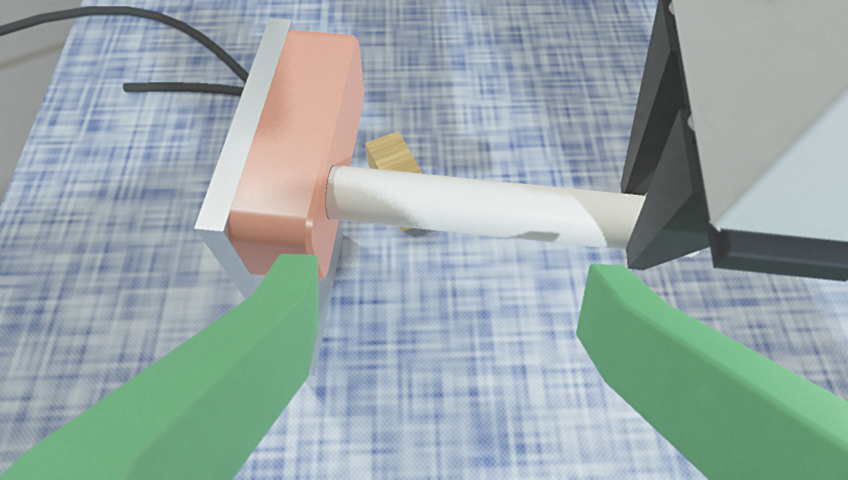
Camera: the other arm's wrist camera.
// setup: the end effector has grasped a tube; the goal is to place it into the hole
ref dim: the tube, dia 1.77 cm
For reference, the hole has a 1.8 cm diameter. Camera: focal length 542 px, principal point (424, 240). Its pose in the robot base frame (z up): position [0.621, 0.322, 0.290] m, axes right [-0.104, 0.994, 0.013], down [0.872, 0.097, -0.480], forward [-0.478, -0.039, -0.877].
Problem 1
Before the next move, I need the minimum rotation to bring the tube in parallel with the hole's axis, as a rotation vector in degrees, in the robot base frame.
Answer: [0, 0, 1]
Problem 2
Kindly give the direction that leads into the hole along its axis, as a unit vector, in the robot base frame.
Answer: [0.00, -1.00, 0.00]
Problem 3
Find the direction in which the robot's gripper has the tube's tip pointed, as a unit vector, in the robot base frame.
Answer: [-0.01, -1.00, -0.01]
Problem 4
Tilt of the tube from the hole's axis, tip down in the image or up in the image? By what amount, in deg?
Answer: 0°
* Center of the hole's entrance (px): (331, 192)
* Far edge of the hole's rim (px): (337, 192)
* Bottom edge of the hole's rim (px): (329, 219)
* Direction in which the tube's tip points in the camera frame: [-0.99, -0.10, 0.05]
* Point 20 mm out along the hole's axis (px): (392, 198)
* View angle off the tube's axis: 77°
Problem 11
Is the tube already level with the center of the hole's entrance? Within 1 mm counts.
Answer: Yes
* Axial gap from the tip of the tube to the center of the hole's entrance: 0.3 mm
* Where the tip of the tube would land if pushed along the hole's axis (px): (332, 192)
